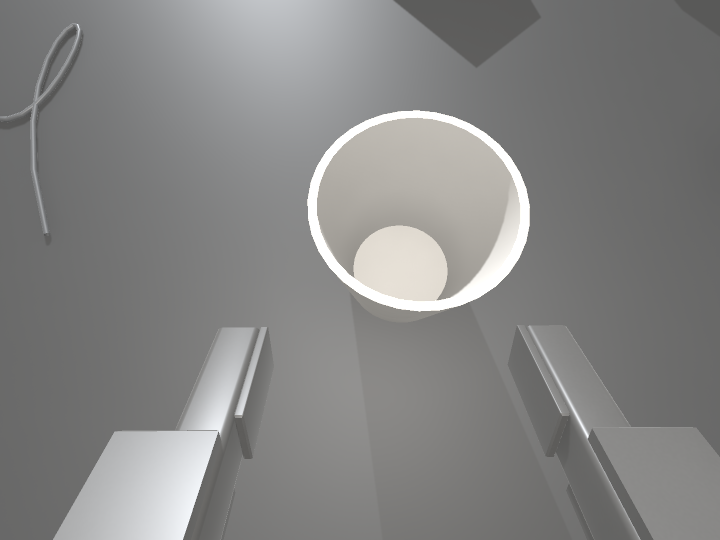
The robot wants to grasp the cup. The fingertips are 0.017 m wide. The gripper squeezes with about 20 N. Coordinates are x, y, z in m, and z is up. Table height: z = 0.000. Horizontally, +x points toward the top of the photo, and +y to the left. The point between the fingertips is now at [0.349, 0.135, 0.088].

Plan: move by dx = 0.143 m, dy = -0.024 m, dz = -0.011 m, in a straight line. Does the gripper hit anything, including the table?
Yes.
